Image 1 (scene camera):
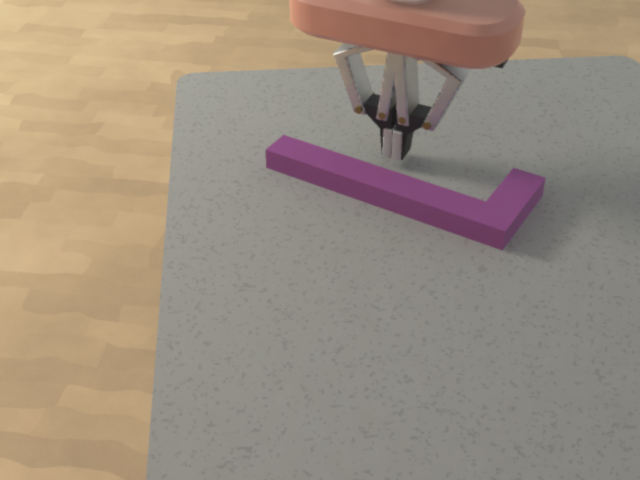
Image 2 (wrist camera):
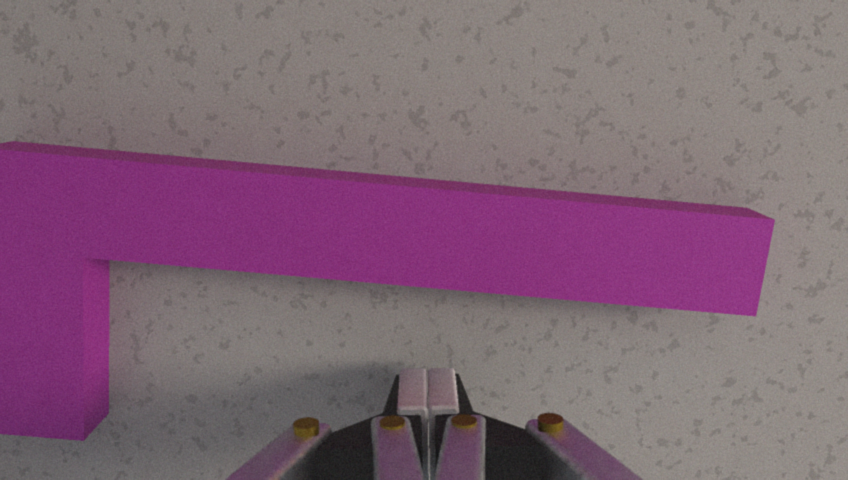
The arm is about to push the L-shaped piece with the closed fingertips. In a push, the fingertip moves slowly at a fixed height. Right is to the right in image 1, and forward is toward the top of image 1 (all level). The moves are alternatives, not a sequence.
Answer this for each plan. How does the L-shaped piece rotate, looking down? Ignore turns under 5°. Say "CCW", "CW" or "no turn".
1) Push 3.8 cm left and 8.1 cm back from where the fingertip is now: CCW
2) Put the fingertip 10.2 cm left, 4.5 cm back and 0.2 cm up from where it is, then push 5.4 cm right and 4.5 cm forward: CW
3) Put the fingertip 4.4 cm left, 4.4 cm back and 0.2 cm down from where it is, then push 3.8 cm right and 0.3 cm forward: CW
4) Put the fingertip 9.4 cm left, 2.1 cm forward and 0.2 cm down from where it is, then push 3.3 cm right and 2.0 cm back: no turn
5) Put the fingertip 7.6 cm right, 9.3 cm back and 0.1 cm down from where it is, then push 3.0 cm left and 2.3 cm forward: no turn
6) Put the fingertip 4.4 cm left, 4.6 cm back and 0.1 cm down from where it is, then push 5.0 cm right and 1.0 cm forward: CW
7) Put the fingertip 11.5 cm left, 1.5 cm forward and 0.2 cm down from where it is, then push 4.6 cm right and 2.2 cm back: no turn
